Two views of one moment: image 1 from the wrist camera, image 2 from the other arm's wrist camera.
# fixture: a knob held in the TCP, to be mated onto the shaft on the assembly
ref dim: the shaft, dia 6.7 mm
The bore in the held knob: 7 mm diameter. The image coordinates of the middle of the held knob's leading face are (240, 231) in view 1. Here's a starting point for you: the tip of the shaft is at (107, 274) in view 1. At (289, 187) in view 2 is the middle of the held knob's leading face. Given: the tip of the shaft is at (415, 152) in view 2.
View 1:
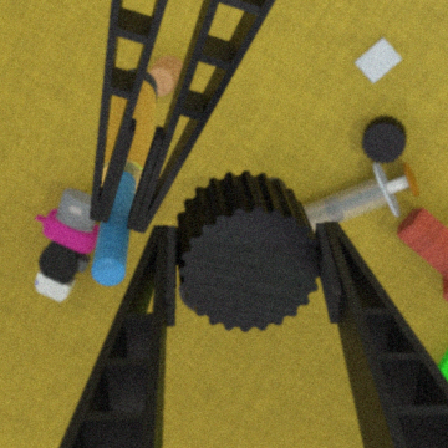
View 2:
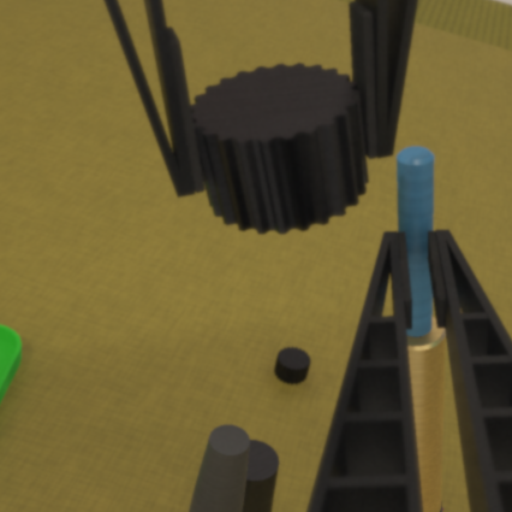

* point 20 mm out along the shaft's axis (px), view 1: (98, 336)
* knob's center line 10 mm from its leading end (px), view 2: (278, 129)
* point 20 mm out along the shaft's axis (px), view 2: (415, 41)
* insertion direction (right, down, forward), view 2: [0.04, 0.83, 0.56]
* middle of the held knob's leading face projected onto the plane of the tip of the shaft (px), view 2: (291, 213)
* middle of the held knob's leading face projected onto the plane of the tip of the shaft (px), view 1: (239, 219)
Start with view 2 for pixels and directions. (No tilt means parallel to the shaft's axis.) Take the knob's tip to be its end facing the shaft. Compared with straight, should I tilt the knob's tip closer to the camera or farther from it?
Closer to the camera.
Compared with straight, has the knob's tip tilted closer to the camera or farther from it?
Farther from the camera.
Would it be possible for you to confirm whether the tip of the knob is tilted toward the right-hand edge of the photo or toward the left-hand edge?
It is tilted toward the right-hand edge.
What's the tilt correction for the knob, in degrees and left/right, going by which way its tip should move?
3° left
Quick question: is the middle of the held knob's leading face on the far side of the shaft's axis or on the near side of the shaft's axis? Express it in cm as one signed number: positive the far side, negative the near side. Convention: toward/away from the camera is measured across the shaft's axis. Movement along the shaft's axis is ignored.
-1.9
